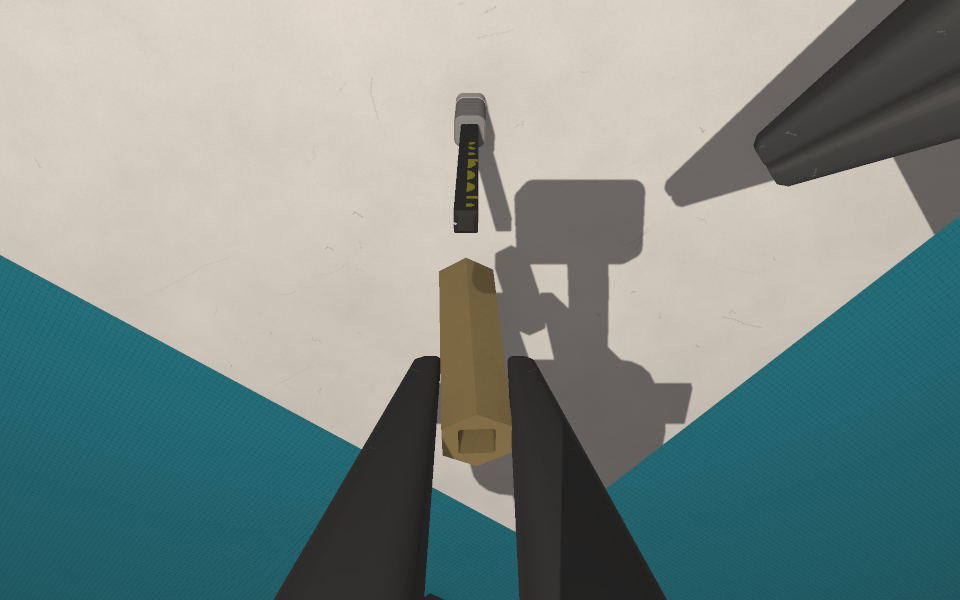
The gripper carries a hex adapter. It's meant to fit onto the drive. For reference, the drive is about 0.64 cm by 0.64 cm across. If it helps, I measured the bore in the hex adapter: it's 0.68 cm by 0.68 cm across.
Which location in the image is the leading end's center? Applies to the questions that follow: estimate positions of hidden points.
(466, 282)

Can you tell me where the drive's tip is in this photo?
(465, 223)

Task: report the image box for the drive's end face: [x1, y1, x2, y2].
[455, 214, 475, 232]

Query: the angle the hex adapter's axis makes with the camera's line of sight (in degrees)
38 deg

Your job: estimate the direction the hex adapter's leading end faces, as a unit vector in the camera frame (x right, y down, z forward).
[-0.06, -0.63, 0.77]

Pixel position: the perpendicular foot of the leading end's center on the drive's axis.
(464, 258)

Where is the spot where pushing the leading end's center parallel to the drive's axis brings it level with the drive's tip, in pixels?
(467, 246)

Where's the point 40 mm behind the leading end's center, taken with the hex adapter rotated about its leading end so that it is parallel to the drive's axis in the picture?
(462, 391)

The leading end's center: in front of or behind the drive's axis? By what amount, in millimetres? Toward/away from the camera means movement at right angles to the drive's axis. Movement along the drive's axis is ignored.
behind, 6 mm

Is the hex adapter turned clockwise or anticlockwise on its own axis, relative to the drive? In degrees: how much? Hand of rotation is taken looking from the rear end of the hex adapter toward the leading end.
0 deg

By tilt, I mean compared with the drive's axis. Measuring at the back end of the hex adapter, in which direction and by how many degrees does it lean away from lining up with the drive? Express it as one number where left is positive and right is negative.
-4°

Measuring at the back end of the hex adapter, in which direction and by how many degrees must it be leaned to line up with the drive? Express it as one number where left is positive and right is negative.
+4°

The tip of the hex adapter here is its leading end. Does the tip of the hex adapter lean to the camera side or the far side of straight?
It leans to the camera side, by 7°.

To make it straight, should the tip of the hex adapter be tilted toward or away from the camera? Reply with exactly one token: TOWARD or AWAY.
AWAY

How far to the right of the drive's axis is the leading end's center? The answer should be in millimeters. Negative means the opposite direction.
1

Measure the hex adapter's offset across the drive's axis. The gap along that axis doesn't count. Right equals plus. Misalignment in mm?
1 mm

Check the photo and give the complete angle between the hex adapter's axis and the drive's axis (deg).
8 deg
